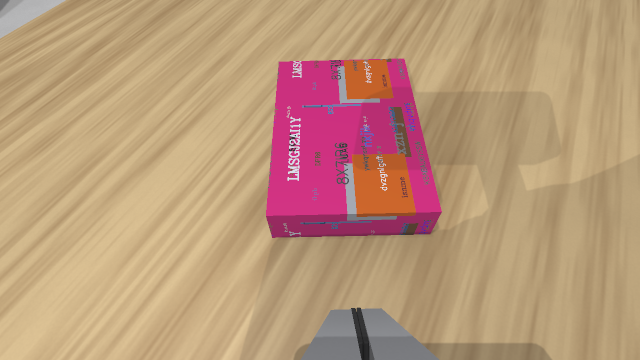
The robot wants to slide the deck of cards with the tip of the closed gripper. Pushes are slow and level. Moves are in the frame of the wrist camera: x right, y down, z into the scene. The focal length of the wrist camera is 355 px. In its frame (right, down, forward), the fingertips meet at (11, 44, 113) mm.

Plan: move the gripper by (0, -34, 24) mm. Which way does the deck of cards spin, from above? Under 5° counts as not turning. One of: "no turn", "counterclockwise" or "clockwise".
no turn
